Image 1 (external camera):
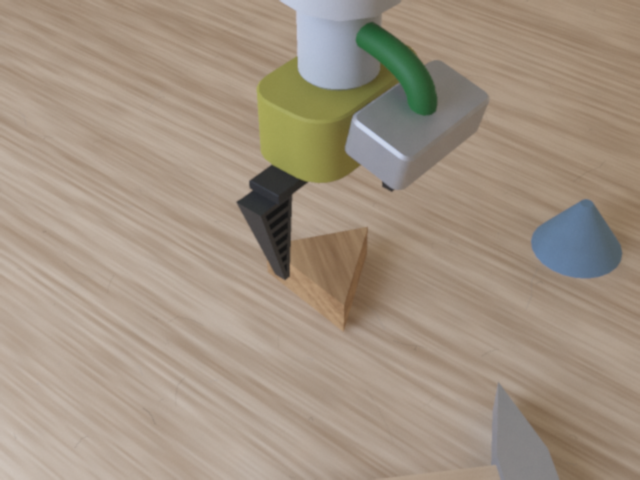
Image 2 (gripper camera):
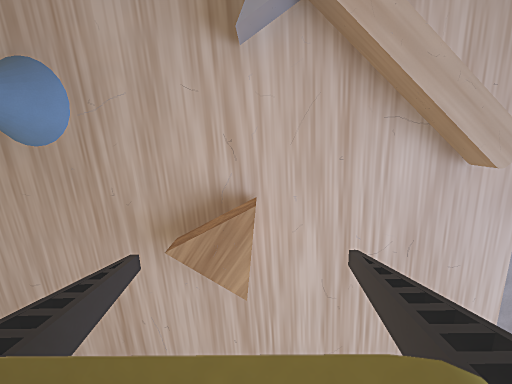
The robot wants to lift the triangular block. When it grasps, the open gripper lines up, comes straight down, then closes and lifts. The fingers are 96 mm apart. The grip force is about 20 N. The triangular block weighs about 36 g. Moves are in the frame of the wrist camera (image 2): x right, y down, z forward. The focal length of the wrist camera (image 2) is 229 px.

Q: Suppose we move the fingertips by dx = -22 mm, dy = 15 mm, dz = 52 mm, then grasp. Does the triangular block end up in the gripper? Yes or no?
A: No

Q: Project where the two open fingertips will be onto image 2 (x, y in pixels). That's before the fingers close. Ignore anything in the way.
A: [145, 261] and [284, 258]

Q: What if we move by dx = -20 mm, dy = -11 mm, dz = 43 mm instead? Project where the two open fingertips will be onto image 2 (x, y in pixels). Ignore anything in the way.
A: [143, 225] and [290, 221]

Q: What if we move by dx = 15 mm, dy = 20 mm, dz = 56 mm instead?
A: [201, 266] and [338, 263]

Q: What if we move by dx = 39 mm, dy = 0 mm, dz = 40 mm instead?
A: [233, 242] and [385, 239]

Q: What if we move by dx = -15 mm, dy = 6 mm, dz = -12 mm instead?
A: [89, 283] and [322, 279]

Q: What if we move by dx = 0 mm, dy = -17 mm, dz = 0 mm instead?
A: [140, 226] and [347, 221]

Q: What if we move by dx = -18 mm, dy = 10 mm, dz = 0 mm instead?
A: [101, 283] and [308, 279]

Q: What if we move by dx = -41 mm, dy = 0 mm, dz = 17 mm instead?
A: [79, 252] and [257, 248]

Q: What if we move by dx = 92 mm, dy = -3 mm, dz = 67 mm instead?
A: [305, 230] and [435, 227]
